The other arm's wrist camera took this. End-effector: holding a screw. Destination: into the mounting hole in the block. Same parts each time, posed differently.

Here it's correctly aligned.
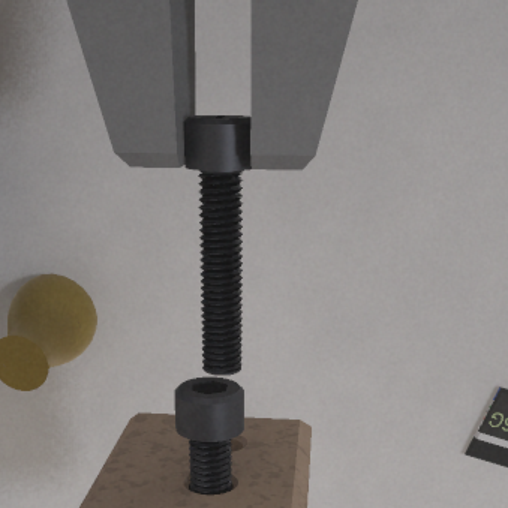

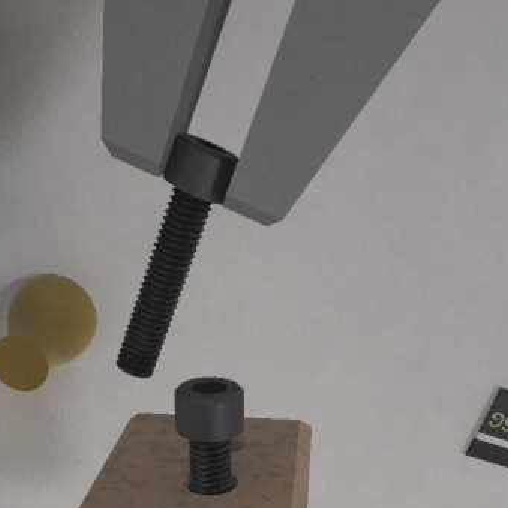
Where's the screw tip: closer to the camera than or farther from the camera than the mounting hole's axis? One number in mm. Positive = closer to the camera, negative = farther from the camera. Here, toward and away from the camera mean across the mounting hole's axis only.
-4
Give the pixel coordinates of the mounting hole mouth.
[222, 442]
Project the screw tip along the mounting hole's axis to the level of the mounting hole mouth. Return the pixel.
[138, 433]
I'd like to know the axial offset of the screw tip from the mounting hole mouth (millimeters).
9 mm

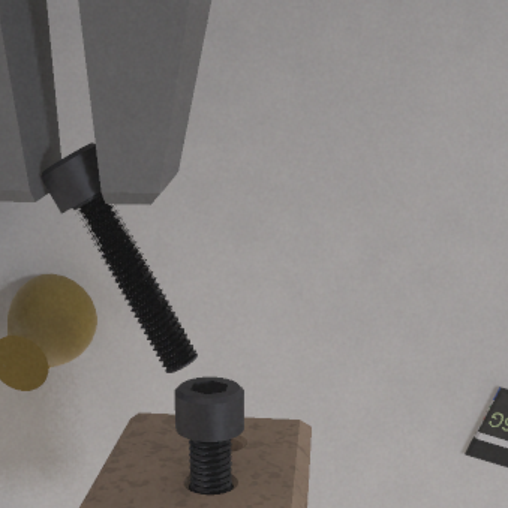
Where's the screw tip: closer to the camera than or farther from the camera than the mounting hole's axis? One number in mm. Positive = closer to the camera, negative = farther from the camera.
-7
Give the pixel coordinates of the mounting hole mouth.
[222, 442]
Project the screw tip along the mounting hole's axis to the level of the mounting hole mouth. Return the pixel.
[184, 422]
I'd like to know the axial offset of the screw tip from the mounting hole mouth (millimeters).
8 mm

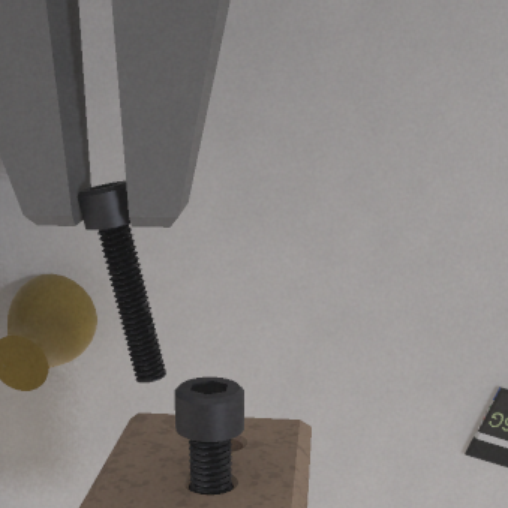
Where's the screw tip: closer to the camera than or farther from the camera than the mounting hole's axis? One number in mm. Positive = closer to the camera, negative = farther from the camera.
-24
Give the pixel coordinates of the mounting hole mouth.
[222, 442]
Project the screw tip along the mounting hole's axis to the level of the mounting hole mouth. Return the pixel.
[151, 381]
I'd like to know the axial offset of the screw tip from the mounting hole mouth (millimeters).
1 mm

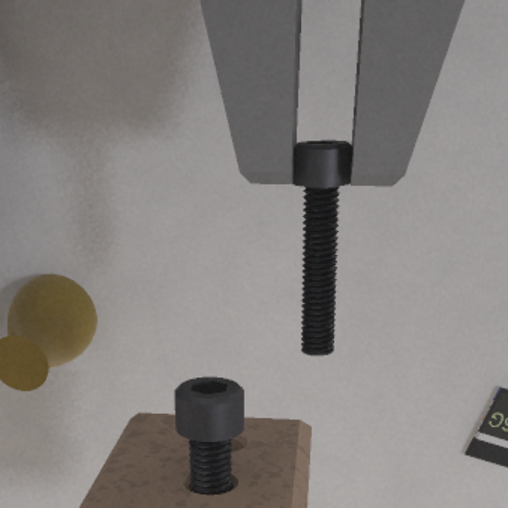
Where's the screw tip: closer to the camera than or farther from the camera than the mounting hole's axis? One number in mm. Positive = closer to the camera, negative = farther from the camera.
-20
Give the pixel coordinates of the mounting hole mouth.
[222, 442]
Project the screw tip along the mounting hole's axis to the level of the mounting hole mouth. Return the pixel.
[315, 389]
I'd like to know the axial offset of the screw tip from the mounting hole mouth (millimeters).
6 mm

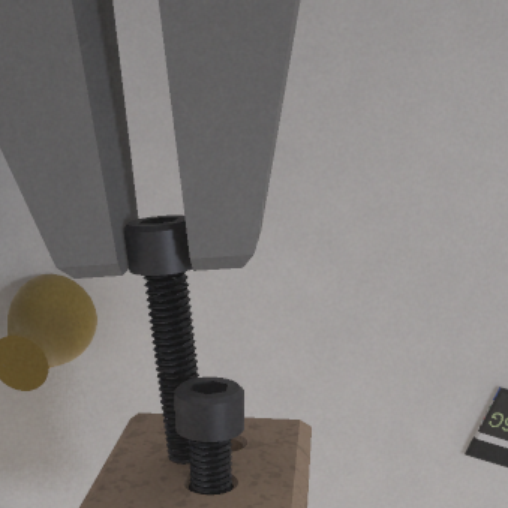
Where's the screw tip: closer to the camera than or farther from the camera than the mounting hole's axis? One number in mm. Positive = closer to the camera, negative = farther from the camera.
5
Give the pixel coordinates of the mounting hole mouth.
[222, 442]
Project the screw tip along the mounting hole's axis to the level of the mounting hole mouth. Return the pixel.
[188, 458]
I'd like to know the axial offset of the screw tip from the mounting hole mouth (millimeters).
0 mm
